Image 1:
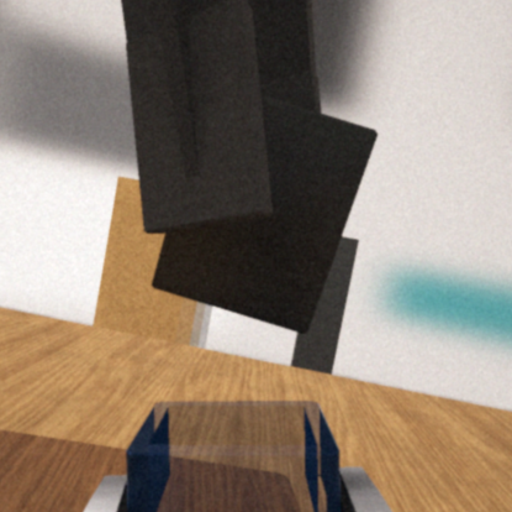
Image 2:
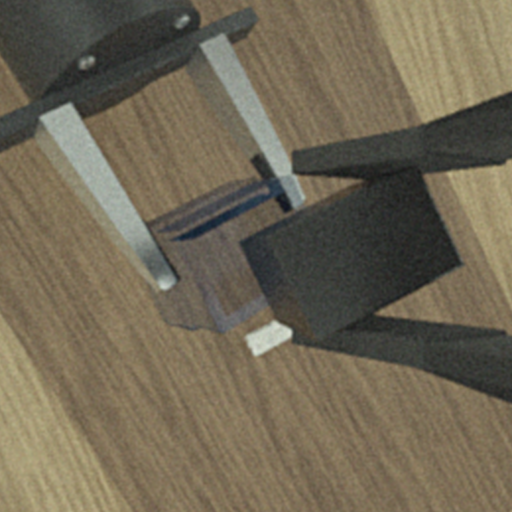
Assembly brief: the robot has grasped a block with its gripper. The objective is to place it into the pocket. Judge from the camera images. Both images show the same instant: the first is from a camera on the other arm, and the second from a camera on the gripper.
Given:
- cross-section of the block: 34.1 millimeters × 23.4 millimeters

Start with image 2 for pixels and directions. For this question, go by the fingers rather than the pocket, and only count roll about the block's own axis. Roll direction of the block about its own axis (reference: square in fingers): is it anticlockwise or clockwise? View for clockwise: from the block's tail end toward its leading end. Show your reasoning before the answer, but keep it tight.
Across its leading end, its midline runs from (296, 215) to (332, 290)
Square in the fingers, that would run from (314, 210) to (314, 295)
So it's rolled about 26° anticlockwise
Answer: anticlockwise

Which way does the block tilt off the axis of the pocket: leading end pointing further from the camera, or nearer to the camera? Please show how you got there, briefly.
If it were straight, the block would be seen about 35° from end-on
It's seen about 14° from end-on
Its tail end leans 35 - 14 = 21° nearer to the camera, so its leading end points further from the camera
Answer: further

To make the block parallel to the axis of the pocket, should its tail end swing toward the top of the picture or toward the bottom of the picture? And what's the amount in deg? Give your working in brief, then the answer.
Leading end at (314, 252)
30 mm back along its center line: (349, 251)
If it were straight, that would be at (392, 253)
The difference has a component of 1.5 px toward the top of the picture
At about 4.57 px/mm, that's 1.5 / 4.57 = 0.3 mm
Its tail end leans asin(0.3 / 30) = 1° that way, so its leading end points toward the bottom of the picture
Answer: 1° down

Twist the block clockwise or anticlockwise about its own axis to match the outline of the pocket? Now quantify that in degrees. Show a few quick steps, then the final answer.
Across its leading end, its midline runs from (296, 215) to (332, 290)
Matched to the pocket, that would run from (296, 215) to (332, 290)
So it's rolled about 0°
Answer: 0°
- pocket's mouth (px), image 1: (234, 423)
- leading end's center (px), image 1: (231, 297)
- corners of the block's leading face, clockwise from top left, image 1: (173, 267), (295, 304), (302, 334), (154, 288)
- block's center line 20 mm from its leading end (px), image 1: (257, 215)
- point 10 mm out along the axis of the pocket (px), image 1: (233, 381)
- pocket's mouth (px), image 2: (257, 252)
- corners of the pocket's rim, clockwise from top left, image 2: (192, 240), (287, 190), (316, 262), (226, 317)
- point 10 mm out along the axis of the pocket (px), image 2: (274, 252)
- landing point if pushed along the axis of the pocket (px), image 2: (257, 252)
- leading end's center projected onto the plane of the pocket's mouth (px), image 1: (234, 422)
